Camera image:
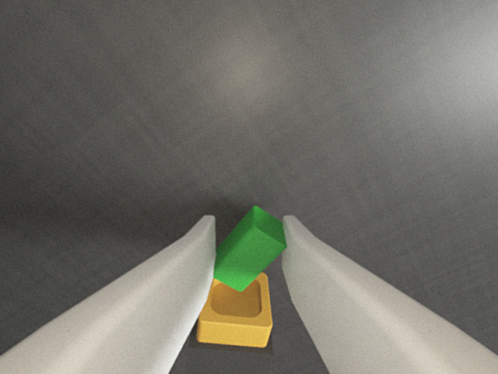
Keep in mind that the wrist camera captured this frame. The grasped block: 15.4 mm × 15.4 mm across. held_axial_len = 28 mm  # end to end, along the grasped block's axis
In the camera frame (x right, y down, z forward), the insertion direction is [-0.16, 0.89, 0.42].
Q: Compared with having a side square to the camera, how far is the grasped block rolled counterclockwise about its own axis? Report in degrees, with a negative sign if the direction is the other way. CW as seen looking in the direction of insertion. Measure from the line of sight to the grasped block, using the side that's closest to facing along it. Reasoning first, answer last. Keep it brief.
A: Across its leading end, its midline runs from [212, 262] to [242, 278]
Square to the camera, that would run from [215, 257] to [240, 283]
So it's rolled about 26° counterclockwise
=> 26
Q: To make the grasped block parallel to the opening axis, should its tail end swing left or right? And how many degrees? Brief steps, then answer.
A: Leading end at [228, 270]
20 mm back along its center line: [257, 238]
If it were straight, that would be at [234, 229]
The difference has a component of 24.1 px right
At about 2.67 px/mm, that's 24.1 / 2.67 = 9.0 mm
Its tail end leans asin(9.0 / 20) = 27° that way, so its leading end points left
=> left, 27 deg
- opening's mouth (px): [236, 293]
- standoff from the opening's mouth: 12.0 mm
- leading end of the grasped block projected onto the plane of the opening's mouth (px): [224, 291]
